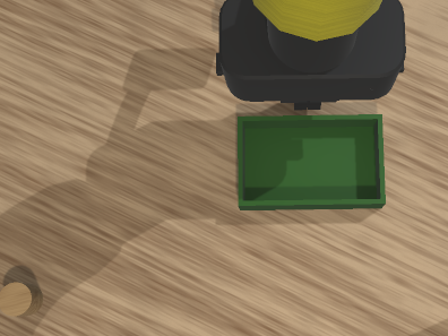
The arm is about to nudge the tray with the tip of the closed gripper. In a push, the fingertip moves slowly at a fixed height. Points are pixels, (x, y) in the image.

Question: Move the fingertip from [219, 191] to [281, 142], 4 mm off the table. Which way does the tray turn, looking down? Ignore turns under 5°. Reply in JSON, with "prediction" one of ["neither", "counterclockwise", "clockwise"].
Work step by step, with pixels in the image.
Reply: In the image, it goes mostly right.
The center of mass is at [310, 164].
The push's line passes above the center of mass.
Pushing right, above the center of mass, turns it clockwise.
Answer: {"prediction": "clockwise"}
